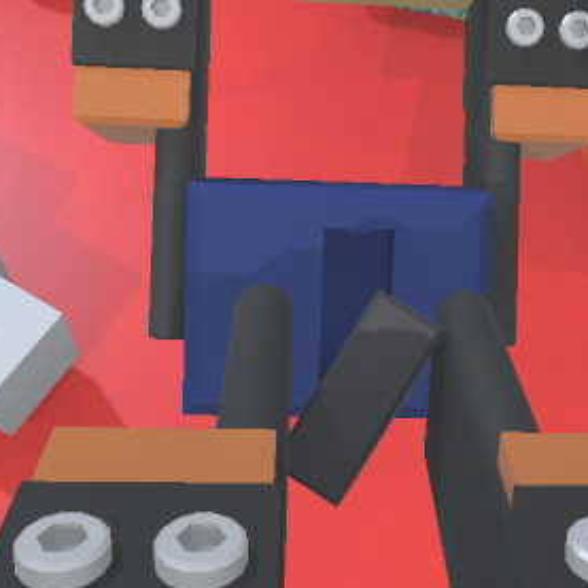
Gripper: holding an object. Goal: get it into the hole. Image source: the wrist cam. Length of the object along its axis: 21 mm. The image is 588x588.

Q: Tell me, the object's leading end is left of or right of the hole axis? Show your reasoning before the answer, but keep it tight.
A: Leading end at (374, 386), hole at (356, 307)
Gap along the axis ≈ 23.2 mm
Pushed straight in, it lands at (362, 347)
Its miss has a component of 5.9 px right
Scale that way ≈ 7.16 px/mm
Offset = 5.9 / 7.16 = 0.8 mm
Answer: right

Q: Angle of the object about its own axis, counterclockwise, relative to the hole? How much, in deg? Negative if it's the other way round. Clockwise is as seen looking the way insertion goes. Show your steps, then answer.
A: Across its leading end, its midline runs from (351, 371) to (398, 401)
Matched to the hole, that would run from (347, 385) to (402, 387)
So it's rolled about 30° clockwise
Answer: -30

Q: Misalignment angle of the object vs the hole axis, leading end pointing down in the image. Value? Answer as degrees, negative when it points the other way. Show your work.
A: Leading end at (374, 386)
20 mm back along its center line: (358, 396)
If it were straight, that would be at (389, 434)
The difference has a component of 36.6 px up in the image
At about 10.0 px/mm, that's 36.6 / 10.0 = 3.7 mm
Its back end leans asin(3.7 / 20) = 11° that way, so its leading end points down in the image
Answer: 11

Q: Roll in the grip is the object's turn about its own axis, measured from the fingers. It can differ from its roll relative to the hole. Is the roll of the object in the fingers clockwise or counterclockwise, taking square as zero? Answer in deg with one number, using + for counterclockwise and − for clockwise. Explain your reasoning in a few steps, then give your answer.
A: Across its leading end, its midline runs from (351, 371) to (398, 401)
Square in the fingers, that would run from (347, 385) to (402, 387)
So it's rolled about 30° clockwise
Answer: -30

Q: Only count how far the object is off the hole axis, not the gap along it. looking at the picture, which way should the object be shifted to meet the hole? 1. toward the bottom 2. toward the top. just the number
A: 2

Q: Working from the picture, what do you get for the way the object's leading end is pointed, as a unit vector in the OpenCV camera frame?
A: [0.06, 0.10, 0.99]

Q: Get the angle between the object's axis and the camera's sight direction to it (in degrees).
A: 5
